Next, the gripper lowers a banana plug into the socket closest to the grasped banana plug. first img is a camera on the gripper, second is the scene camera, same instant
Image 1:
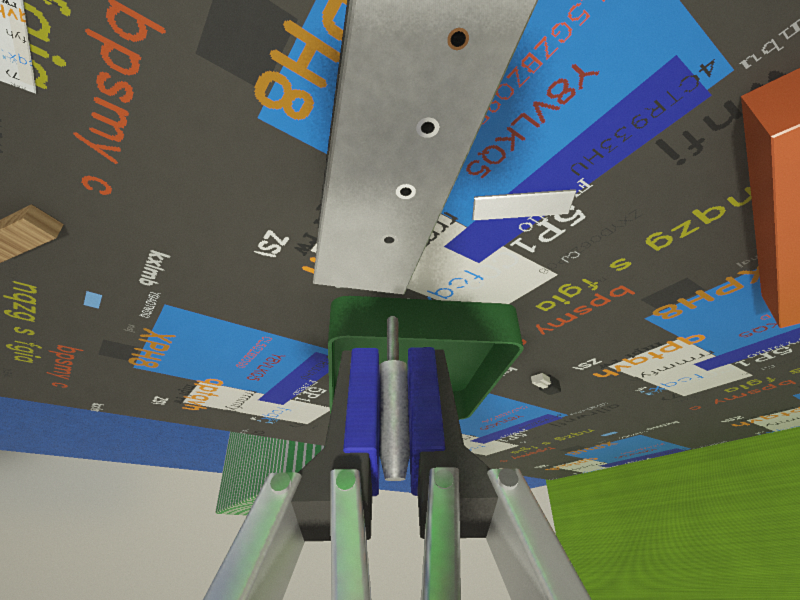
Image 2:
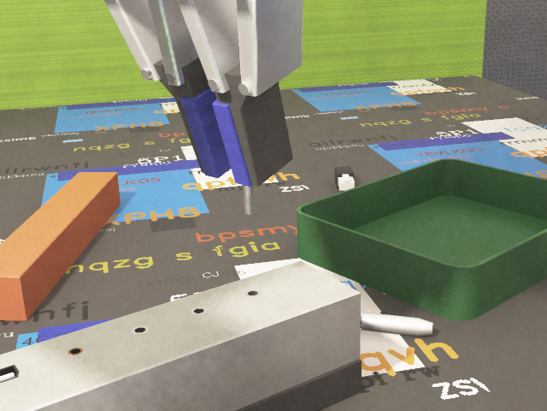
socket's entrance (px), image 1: (389, 240)
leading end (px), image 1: (392, 318)
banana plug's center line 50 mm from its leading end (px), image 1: (394, 467)
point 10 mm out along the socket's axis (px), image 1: (389, 260)
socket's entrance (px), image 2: (252, 293)
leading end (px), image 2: (248, 214)
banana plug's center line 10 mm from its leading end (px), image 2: (247, 190)
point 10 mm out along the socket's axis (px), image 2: (251, 272)
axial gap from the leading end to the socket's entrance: 35.8 mm
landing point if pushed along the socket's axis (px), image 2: (251, 292)
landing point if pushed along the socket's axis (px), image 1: (391, 240)
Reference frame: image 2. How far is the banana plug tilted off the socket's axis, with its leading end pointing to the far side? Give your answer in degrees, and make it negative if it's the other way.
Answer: -1
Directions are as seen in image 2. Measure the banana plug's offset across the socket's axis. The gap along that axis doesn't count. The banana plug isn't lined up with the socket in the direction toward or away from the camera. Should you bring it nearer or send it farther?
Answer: Nearer
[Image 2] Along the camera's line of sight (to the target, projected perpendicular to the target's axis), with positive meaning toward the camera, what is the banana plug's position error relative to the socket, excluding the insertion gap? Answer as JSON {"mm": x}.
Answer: {"mm": -0.9}
